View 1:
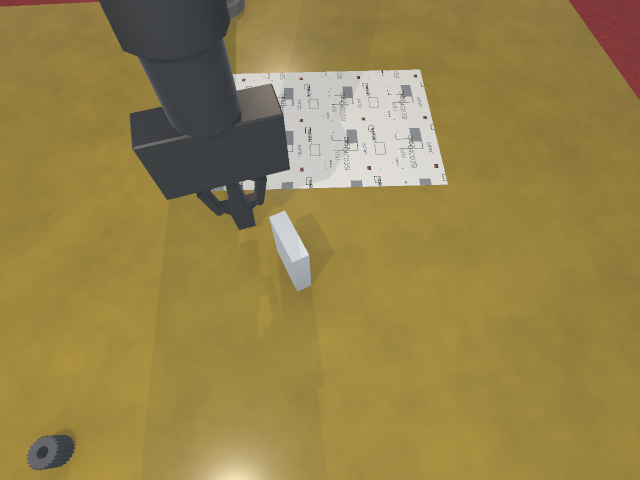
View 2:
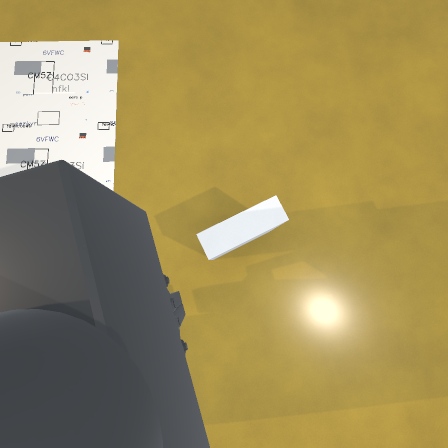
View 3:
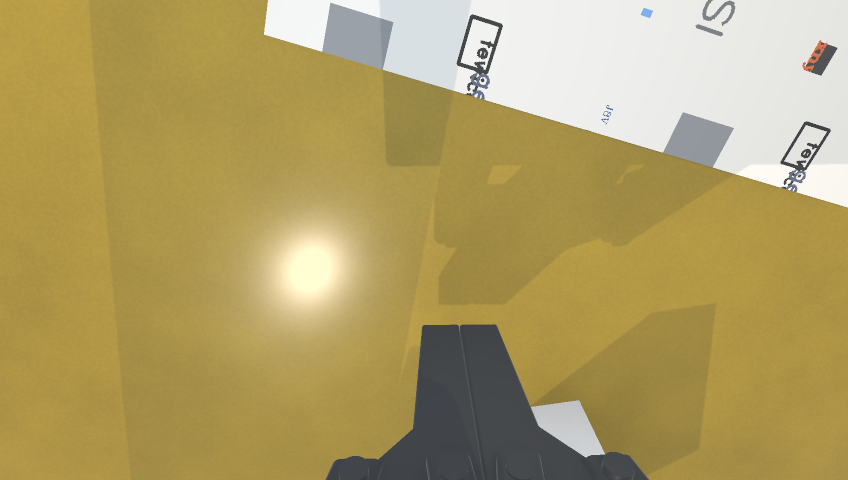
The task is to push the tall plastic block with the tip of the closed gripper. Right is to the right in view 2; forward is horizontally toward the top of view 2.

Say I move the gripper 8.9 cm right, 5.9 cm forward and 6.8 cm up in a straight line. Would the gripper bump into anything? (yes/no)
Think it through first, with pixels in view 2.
Path of the gripper's tip: (176, 304) to (322, 212)
Height above the table: 1.4 cm to 8.2 cm
After 3.4 cm, a finger hits the tall plastic block at (205, 252).
Answer: yes
